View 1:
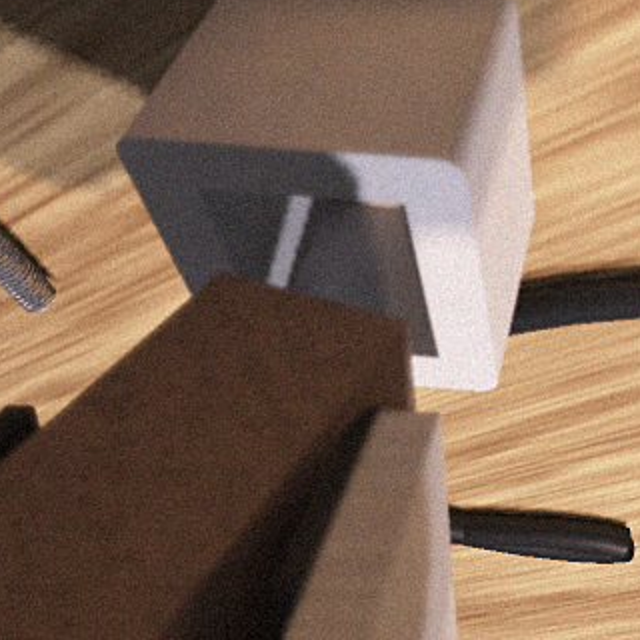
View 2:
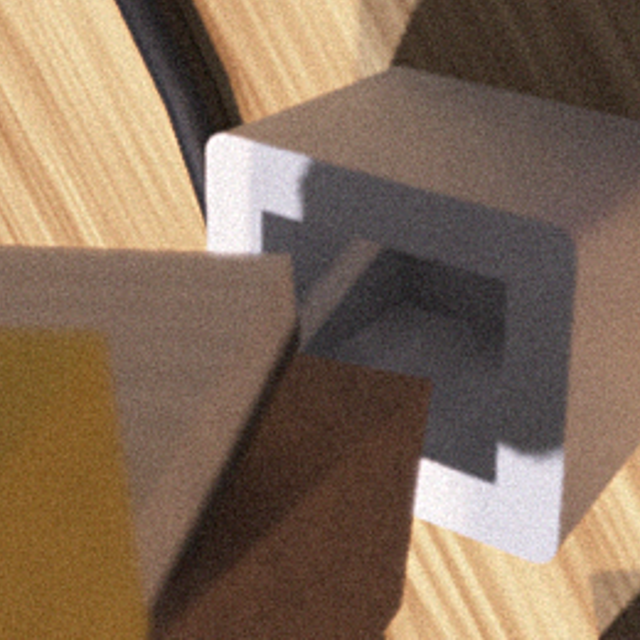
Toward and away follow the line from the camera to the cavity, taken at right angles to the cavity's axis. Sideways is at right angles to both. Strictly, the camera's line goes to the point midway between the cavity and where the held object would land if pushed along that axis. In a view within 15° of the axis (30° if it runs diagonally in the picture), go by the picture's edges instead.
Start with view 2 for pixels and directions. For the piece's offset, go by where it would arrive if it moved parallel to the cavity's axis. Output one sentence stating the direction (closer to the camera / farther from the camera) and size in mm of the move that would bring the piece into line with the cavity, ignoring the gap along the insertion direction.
Move it 3 mm closer to the camera.

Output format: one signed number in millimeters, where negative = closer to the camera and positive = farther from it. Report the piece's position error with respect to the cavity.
3

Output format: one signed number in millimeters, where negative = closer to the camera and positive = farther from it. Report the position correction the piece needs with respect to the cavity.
-3

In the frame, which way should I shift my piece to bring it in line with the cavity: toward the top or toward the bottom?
top

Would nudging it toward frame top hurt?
No

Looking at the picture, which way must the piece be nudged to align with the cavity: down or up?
Up

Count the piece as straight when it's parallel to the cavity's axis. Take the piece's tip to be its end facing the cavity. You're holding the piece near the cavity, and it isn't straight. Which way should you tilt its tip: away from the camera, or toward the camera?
toward

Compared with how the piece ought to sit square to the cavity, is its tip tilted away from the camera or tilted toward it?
Away from the camera

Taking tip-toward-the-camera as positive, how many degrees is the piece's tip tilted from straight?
-19 degrees
